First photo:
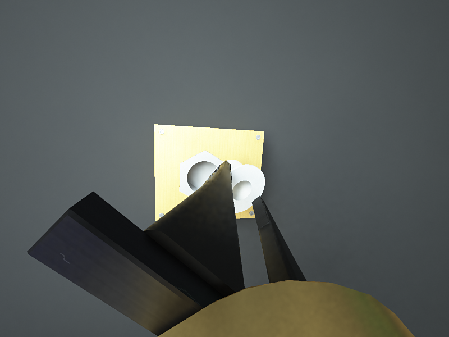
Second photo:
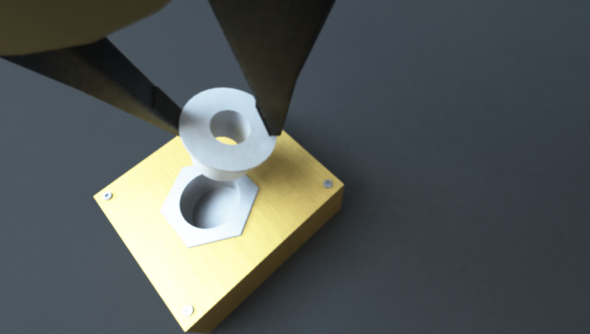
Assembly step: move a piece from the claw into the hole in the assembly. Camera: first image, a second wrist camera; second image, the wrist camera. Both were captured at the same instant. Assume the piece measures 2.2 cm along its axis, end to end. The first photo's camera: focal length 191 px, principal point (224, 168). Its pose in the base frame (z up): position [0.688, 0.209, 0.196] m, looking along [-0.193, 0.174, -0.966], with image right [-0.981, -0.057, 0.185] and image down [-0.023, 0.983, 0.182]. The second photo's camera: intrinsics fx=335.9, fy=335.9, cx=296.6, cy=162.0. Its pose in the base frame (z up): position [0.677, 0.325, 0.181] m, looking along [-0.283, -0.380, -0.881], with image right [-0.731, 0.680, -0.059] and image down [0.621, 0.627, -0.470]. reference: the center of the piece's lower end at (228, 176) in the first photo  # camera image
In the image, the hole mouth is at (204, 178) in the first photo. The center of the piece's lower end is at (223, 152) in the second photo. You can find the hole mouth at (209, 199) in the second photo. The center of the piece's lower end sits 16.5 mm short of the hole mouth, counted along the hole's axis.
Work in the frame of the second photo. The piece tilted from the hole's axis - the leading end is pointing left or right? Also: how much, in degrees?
22° left
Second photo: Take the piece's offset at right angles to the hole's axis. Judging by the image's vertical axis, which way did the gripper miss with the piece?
Up
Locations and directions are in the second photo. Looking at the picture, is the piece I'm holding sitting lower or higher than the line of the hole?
higher
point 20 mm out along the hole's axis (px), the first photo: (206, 184)
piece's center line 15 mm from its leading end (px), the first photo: (237, 185)
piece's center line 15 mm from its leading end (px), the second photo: (227, 135)
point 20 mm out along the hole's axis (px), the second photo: (196, 181)
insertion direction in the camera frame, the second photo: [0.06, 0.47, 0.88]
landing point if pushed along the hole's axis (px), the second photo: (231, 168)
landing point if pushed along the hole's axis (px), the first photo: (224, 172)
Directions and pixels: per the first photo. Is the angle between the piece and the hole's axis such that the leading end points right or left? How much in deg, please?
14° left
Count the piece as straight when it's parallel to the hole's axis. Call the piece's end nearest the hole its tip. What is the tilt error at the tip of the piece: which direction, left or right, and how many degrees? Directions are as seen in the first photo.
Left, 14°
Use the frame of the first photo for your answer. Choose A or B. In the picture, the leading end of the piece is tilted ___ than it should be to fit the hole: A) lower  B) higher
B
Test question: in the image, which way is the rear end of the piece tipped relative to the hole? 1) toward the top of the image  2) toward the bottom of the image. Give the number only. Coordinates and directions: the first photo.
2
